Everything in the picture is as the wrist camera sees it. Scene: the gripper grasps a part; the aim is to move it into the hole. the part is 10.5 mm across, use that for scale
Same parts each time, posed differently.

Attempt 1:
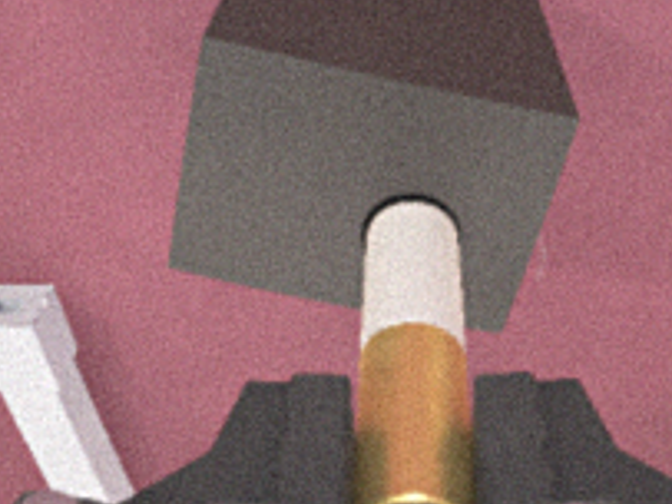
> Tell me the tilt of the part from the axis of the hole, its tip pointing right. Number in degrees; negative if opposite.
0

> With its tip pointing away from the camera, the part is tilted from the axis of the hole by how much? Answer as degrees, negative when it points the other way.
0

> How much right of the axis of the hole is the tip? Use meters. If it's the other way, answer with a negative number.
0.000
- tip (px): (412, 237)

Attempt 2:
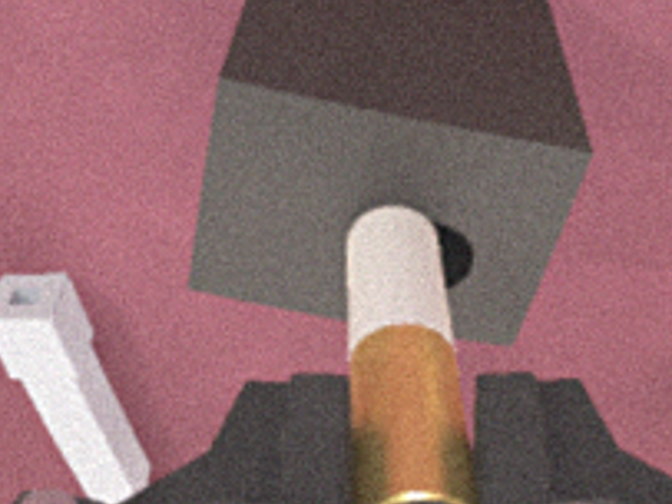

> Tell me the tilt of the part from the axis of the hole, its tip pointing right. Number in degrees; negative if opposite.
-3

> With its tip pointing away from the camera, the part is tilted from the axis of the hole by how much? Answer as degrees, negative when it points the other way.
5

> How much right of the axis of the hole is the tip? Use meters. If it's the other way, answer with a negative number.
-0.004
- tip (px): (392, 242)

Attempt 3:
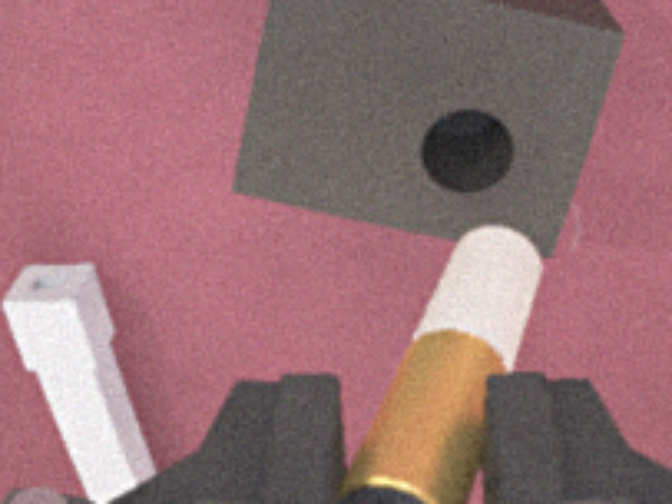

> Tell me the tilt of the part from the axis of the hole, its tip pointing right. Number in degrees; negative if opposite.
16

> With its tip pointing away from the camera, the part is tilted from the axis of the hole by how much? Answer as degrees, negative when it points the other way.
3

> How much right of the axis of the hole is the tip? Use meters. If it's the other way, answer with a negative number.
0.002
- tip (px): (497, 263)

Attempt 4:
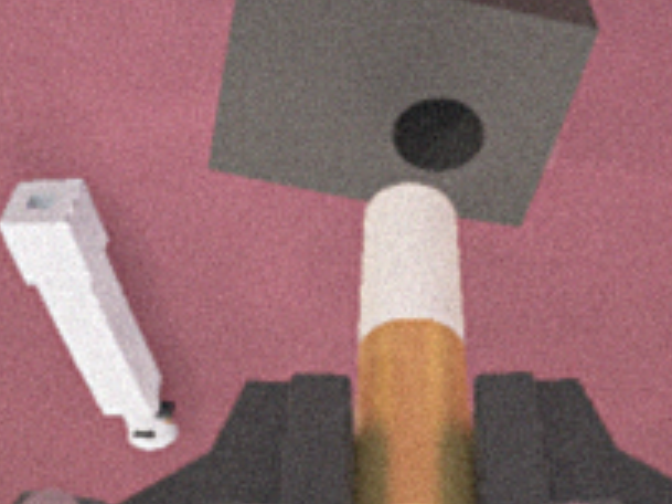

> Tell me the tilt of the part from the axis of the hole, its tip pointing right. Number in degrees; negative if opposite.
0

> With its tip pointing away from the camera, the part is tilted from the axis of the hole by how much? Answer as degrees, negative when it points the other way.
2

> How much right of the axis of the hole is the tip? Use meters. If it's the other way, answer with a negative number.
-0.004
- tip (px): (410, 217)

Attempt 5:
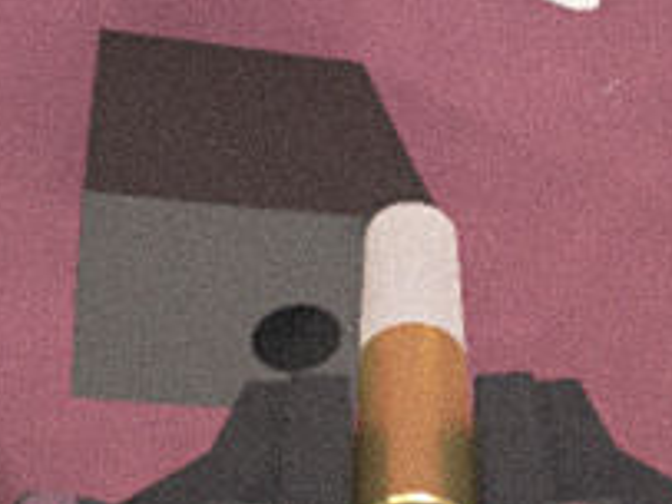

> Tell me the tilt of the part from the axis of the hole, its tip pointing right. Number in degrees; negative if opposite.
14

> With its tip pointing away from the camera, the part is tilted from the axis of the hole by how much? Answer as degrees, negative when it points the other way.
4

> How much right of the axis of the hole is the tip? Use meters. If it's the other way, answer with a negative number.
0.017
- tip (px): (411, 237)

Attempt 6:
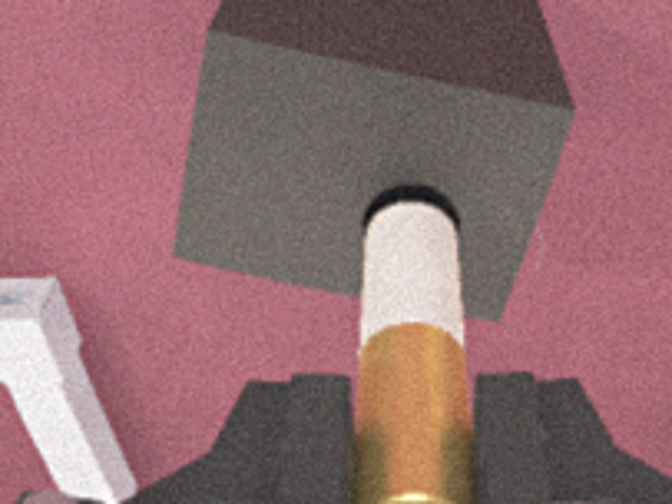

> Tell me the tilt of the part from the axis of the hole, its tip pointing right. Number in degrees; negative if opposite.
0

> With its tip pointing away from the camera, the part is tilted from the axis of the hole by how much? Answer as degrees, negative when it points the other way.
0

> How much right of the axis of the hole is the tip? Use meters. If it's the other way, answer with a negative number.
0.000
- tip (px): (411, 237)
